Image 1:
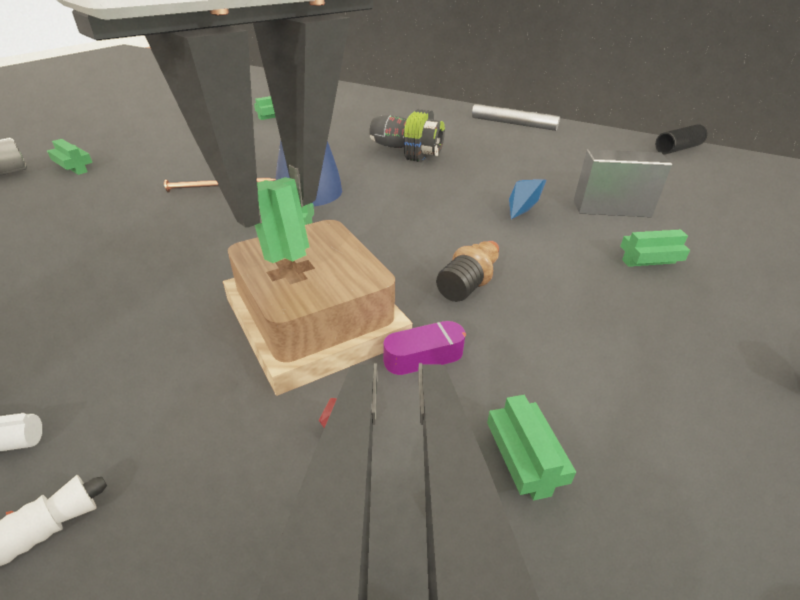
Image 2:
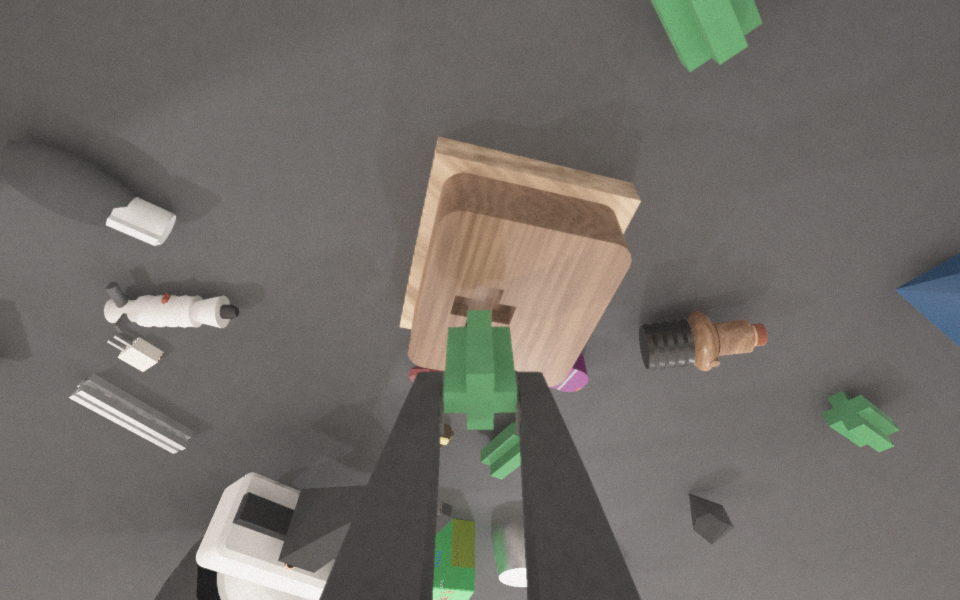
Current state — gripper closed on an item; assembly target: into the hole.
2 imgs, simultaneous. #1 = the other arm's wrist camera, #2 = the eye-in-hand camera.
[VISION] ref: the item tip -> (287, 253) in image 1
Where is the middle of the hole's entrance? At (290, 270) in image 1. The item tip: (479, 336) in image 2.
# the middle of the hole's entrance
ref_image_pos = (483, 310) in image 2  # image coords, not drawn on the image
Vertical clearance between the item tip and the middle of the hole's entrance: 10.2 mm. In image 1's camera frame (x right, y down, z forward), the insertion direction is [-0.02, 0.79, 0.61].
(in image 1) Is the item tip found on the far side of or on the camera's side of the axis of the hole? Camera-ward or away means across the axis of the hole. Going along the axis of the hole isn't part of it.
camera's side
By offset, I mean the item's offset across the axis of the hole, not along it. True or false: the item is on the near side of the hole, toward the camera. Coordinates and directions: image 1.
True
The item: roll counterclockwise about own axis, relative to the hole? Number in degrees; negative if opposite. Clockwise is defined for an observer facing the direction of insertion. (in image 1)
+14
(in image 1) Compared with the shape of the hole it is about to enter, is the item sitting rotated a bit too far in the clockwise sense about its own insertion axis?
No
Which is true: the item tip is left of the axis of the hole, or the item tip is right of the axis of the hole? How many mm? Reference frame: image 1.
left, 0.4 mm
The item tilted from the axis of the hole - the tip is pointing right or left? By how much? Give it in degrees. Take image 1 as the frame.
right, 5°
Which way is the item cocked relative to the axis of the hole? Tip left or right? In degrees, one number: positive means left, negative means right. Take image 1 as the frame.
-5
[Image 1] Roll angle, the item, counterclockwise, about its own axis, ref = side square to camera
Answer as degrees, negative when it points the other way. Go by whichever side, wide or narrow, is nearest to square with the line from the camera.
+28
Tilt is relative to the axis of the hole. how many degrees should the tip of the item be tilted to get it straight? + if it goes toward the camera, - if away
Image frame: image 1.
-10°
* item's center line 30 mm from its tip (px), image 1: (270, 185)
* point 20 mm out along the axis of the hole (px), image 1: (285, 231)
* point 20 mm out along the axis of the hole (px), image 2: (483, 356)
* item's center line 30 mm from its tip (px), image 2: (480, 401)
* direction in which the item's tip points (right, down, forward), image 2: [-0.01, -0.51, 0.86]
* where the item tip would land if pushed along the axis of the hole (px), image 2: (479, 313)
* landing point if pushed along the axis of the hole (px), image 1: (290, 272)
